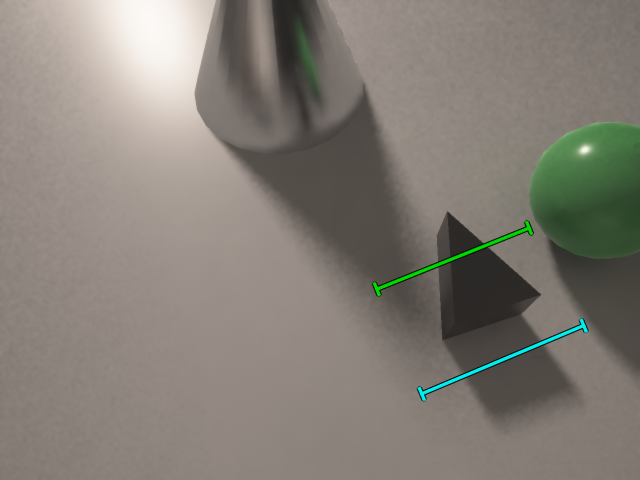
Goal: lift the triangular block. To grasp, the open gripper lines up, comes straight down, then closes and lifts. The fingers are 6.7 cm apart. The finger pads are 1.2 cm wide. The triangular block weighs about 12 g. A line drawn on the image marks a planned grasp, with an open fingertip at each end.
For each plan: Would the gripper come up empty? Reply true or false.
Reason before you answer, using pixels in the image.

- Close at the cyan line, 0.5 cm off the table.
Open fingertips: (421, 393) and (583, 325)
Way in: clear.
Between the pads: nothing. They close 0.7 cm to the side of it.
Answer: true
